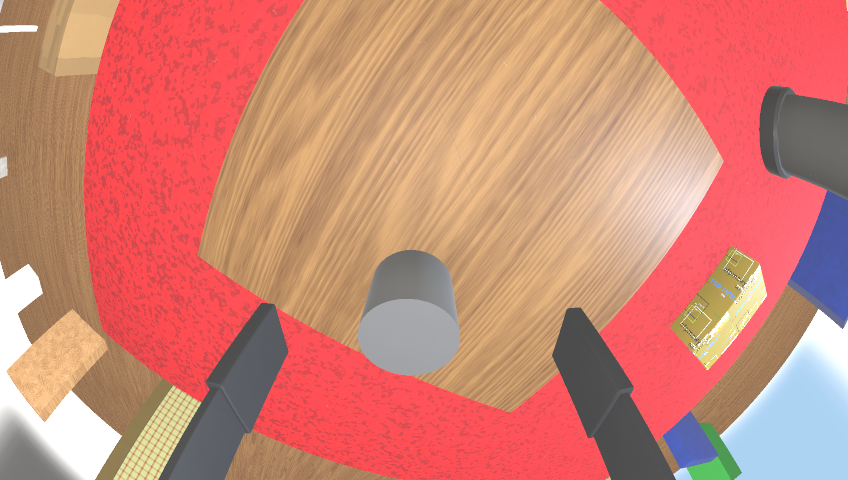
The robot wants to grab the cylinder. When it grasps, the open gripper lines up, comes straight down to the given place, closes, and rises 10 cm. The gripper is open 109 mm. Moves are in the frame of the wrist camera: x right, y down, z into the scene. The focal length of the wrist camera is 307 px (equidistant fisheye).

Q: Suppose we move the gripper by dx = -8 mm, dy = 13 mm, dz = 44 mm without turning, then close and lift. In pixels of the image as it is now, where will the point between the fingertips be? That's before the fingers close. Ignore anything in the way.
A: (405, 335)

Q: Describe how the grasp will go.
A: It's held firmly, and lifts cleanly.
